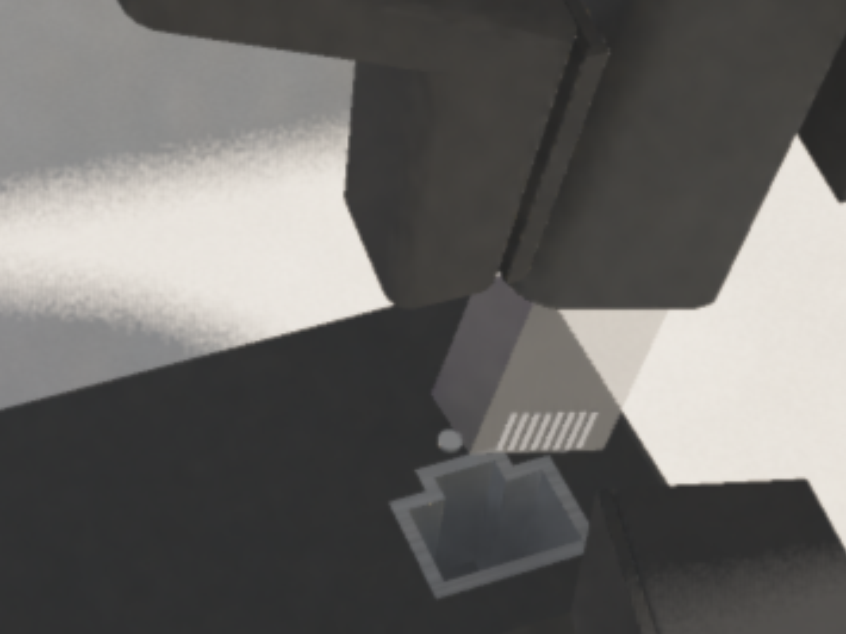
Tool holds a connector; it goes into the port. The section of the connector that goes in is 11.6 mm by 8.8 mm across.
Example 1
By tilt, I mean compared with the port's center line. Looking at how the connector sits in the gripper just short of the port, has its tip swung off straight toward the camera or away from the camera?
Its tip has swung 18° toward the camera.
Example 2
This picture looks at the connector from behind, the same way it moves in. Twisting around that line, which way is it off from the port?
Clockwise.
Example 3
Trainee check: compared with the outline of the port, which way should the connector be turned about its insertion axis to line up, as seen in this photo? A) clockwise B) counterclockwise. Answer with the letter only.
B
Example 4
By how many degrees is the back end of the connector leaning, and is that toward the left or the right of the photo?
9°, toward the right.
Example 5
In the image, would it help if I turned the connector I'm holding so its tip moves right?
Yes
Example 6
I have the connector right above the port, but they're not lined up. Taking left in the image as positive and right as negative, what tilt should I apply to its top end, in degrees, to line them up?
9°
